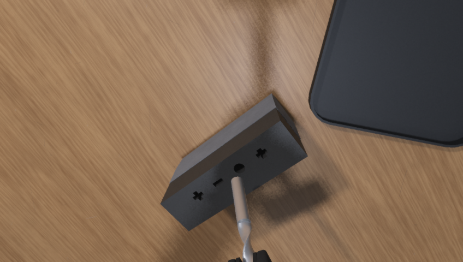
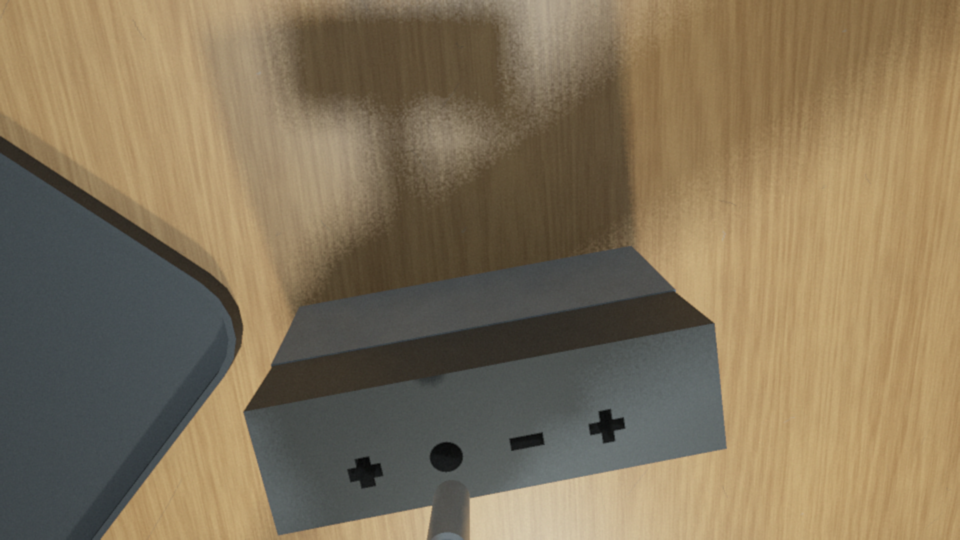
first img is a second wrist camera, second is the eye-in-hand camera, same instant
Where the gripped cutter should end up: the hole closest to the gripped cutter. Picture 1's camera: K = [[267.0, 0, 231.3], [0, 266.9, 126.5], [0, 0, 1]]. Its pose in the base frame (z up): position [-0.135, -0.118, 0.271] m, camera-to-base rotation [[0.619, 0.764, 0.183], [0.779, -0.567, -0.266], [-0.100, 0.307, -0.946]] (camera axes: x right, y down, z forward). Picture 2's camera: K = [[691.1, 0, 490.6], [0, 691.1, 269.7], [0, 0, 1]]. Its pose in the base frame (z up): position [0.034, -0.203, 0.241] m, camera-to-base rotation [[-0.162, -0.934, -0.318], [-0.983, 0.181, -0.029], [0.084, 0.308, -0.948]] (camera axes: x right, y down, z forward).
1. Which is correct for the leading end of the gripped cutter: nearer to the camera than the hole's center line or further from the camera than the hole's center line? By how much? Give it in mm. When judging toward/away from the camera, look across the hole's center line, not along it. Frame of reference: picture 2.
1.1 mm further

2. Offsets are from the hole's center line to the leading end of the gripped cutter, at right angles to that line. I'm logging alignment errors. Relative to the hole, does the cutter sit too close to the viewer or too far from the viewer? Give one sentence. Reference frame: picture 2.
It sits too far from the viewer.

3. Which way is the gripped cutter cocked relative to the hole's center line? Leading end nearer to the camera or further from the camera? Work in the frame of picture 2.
further

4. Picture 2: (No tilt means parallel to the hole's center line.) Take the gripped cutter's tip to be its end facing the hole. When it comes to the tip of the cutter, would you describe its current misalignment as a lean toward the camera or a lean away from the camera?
Away

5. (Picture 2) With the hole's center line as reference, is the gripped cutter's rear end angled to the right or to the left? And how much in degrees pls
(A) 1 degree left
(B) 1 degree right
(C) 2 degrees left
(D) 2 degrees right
C

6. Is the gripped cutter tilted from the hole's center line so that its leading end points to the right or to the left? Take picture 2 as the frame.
right
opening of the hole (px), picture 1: (239, 168)
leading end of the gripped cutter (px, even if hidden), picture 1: (236, 180)
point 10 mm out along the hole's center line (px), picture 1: (239, 175)
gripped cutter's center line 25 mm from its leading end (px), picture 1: (241, 207)
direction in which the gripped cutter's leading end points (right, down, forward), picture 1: [-0.11, -0.55, 0.83]
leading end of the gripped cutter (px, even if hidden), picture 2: (451, 496)
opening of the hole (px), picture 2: (446, 457)
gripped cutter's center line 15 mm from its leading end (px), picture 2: (450, 517)
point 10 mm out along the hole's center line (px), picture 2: (446, 476)
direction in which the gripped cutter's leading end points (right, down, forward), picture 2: [-0.03, 0.03, 1.00]
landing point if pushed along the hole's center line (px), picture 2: (450, 460)
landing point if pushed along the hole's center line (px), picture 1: (237, 167)
